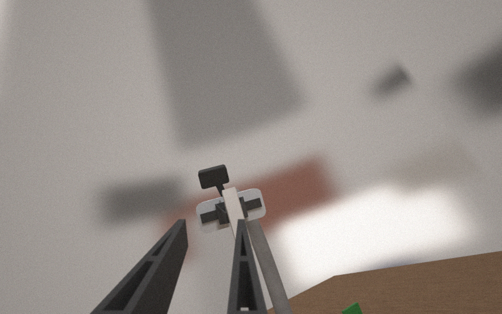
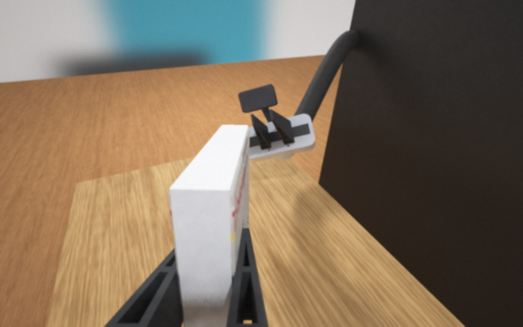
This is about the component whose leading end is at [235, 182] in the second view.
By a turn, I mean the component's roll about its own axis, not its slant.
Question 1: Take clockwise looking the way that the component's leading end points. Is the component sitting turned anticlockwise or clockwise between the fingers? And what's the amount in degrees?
clockwise, 1°
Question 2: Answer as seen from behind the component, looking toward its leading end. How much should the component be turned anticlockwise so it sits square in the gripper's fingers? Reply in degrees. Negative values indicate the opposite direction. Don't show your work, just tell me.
1
